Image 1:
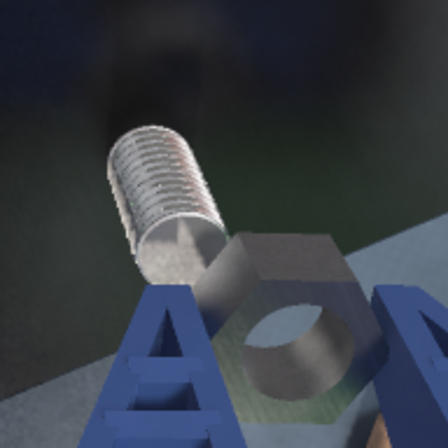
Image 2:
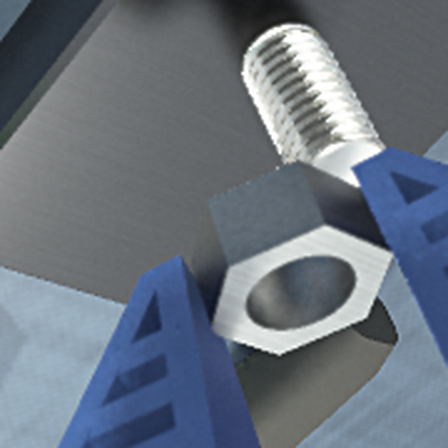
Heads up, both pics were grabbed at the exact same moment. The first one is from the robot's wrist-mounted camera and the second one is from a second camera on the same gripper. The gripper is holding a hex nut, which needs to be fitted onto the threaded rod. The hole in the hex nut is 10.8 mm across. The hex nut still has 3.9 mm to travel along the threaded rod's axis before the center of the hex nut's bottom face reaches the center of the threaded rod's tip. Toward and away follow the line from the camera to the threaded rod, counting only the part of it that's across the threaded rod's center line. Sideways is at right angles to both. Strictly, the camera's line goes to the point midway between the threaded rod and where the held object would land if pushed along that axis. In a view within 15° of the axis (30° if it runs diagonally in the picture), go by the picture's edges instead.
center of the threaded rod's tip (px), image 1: [184, 254]
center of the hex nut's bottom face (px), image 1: [270, 301]
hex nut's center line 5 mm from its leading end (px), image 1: [286, 331]
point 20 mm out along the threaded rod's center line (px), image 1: [231, 377]
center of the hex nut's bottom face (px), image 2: [276, 226]
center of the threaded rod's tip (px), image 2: [344, 177]
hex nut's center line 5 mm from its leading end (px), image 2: [291, 265]
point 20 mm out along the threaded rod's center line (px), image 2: [420, 332]
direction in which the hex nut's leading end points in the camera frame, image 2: [-0.09, -0.70, 0.70]
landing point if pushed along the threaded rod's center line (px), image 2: [264, 197]
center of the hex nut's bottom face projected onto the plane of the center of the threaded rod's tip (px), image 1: [260, 279]
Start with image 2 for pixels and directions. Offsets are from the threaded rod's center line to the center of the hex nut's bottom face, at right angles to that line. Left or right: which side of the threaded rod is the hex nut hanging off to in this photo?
left
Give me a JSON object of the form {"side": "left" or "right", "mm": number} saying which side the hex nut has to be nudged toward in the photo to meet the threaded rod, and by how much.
{"side": "right", "mm": 8.2}
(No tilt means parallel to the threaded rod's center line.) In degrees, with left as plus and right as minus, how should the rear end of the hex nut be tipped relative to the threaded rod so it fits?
-2°
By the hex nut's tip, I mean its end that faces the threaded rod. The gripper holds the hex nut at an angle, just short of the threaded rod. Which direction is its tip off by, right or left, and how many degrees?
Right, 2 degrees
